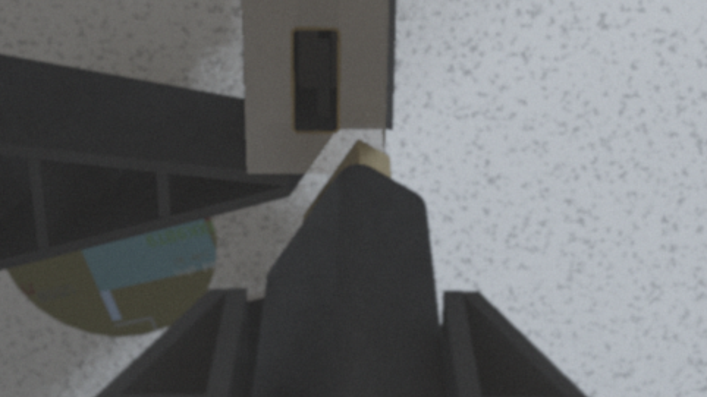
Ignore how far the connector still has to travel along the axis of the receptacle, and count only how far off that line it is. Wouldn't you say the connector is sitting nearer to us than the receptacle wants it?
No

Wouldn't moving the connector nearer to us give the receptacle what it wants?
Yes

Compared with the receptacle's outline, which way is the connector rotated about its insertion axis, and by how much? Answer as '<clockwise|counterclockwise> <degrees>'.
clockwise 31.9

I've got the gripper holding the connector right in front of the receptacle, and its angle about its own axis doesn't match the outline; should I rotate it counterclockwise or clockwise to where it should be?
Rotate it 31.9° counterclockwise.

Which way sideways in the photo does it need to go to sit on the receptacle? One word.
left

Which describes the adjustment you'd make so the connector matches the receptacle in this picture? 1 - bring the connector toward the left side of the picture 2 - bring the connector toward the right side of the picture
1
